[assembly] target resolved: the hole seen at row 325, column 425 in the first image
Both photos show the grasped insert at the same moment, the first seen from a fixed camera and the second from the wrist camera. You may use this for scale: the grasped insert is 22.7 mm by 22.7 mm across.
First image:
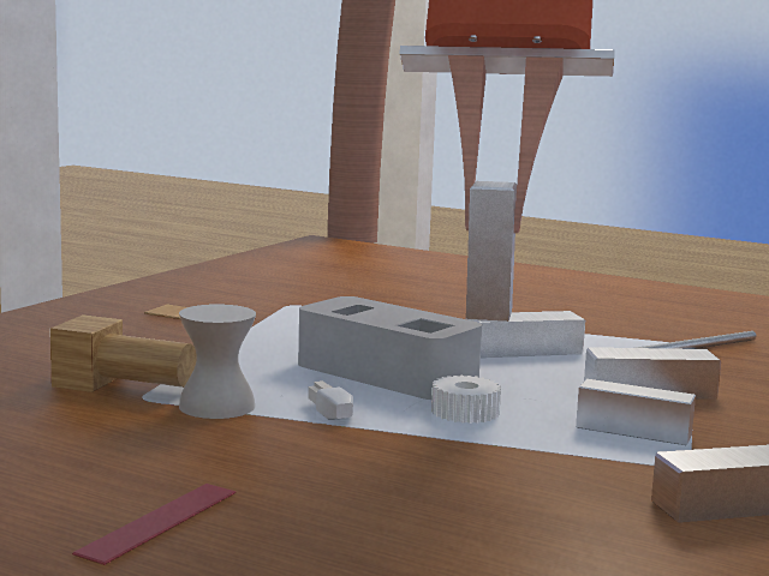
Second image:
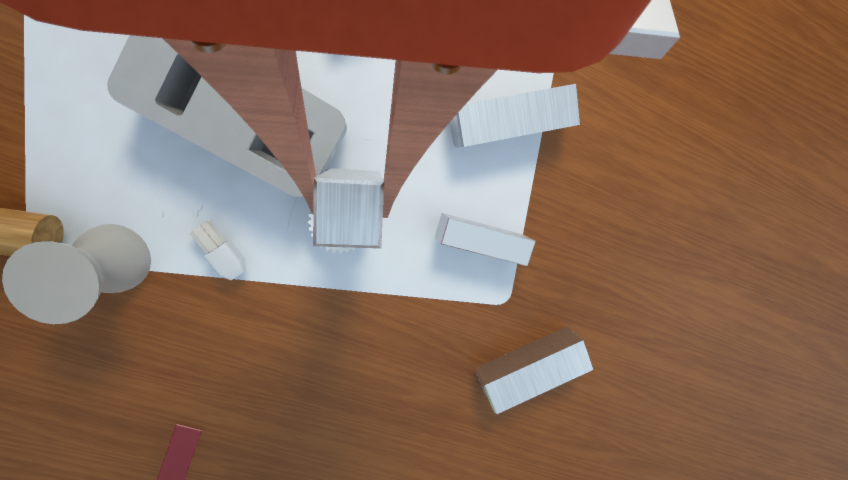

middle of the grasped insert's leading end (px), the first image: [489, 316]
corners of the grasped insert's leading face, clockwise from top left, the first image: [472, 311], [509, 313], [506, 322], [468, 320]
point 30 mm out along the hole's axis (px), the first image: [427, 273]
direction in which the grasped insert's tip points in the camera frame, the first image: [-0.01, 0.97, 0.23]
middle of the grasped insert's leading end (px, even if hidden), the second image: [355, 192]
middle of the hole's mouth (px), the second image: [281, 141]
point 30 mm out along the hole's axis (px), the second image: [268, 139]
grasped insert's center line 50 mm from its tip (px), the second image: [350, 206]
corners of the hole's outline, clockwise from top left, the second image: [270, 107], [313, 133], [291, 174], [248, 150]
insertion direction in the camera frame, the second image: [-0.14, -0.19, 0.97]
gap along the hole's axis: 13.2 mm
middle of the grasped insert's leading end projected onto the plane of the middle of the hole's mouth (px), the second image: [355, 190]
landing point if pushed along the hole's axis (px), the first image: [487, 340]
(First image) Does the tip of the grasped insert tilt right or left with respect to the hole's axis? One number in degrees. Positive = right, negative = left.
1
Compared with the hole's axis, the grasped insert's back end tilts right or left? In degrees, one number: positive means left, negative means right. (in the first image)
1
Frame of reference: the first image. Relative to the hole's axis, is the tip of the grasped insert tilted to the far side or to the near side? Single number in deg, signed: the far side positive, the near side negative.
1
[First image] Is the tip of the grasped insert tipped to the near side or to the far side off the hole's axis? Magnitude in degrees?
far side, 1 degree
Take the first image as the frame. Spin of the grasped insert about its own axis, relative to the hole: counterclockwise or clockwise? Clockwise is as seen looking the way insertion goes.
counterclockwise
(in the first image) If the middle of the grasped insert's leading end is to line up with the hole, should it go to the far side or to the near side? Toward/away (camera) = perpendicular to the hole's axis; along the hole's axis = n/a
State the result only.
far side
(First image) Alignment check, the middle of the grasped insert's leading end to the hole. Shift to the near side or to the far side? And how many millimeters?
far side, 26.4 mm
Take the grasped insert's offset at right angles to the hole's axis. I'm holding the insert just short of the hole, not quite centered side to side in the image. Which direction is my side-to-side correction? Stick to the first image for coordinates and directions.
Leftward.
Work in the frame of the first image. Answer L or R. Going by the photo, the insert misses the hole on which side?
R
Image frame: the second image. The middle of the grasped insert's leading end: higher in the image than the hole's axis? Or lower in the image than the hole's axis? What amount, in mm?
lower, 24.9 mm
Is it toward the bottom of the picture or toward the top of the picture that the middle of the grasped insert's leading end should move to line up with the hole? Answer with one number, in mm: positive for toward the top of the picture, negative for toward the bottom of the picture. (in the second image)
24.9
